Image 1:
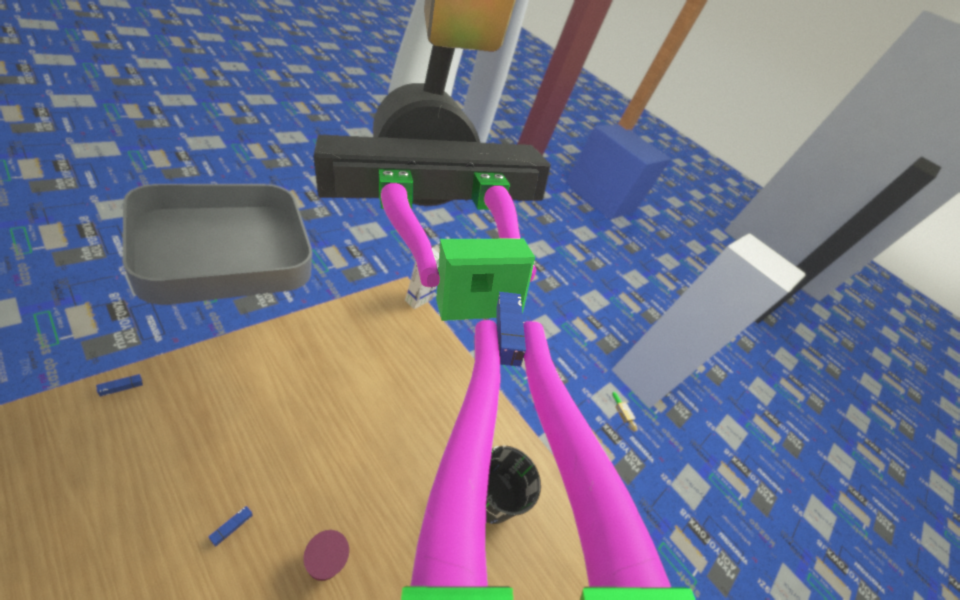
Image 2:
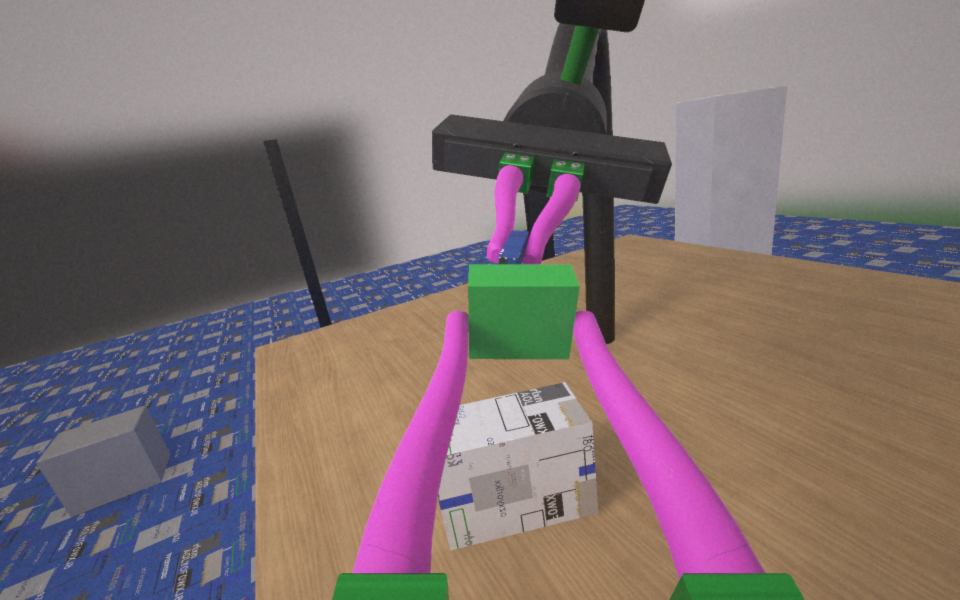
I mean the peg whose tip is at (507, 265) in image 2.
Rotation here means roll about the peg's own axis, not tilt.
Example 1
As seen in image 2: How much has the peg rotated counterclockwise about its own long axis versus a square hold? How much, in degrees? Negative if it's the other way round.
5.9
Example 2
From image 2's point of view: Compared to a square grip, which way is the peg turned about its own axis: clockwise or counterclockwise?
counterclockwise
